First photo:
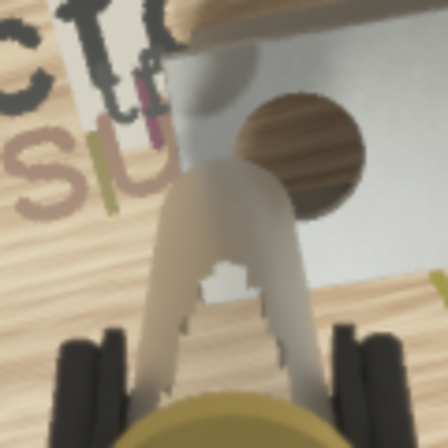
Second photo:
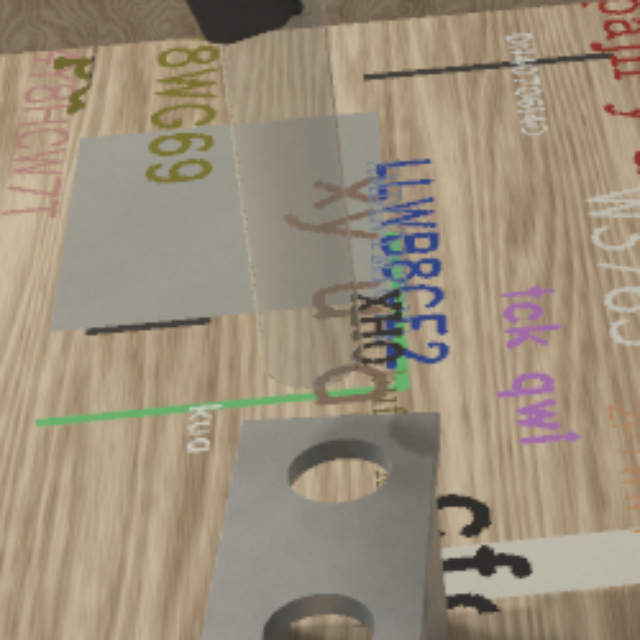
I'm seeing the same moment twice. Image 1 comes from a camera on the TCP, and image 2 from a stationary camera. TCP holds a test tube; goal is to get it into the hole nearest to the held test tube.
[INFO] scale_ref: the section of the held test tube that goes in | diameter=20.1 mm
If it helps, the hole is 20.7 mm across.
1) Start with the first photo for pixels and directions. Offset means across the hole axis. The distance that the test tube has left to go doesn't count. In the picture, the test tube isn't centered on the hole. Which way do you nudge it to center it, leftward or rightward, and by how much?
Rightward, 11 mm
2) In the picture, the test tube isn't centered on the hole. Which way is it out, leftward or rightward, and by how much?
Leftward, 11 mm
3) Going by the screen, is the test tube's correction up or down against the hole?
The correction is up on the screen.
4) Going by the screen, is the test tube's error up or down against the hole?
The error is down on the screen.
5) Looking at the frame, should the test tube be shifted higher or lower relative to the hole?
Higher
